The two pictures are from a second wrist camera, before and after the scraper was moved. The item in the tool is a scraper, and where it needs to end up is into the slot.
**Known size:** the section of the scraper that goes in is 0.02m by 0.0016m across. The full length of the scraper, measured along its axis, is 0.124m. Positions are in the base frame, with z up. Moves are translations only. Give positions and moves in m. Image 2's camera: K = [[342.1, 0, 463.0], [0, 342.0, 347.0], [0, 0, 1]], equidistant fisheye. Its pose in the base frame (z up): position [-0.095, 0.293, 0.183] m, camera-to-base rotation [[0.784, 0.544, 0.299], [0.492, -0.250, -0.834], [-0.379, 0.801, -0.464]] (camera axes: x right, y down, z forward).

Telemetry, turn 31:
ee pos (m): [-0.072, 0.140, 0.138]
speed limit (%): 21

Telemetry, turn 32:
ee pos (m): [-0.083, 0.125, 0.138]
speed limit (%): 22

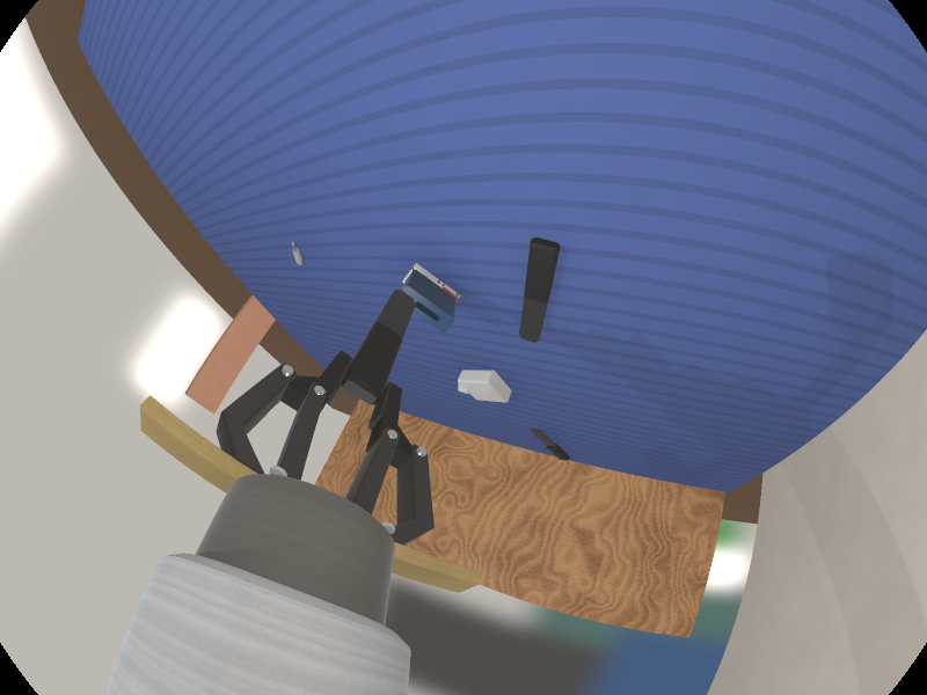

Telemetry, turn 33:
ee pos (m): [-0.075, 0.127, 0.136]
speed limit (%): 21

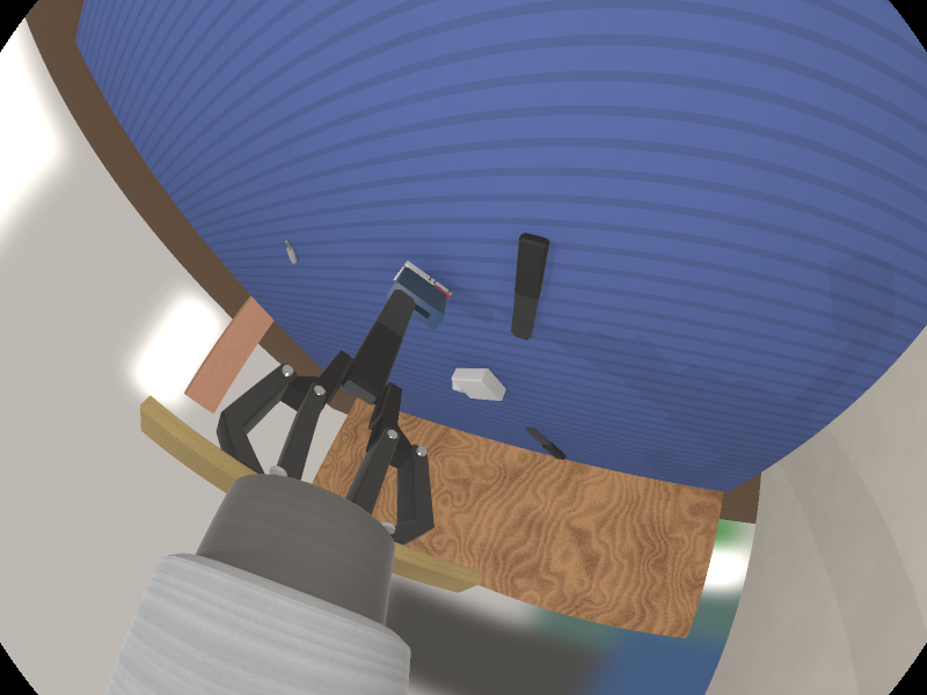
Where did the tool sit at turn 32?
[-0.083, 0.125, 0.138]
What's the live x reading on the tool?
-0.075 m
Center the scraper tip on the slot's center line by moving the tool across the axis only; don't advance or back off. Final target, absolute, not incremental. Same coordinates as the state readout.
[-0.061, 0.123, 0.139]
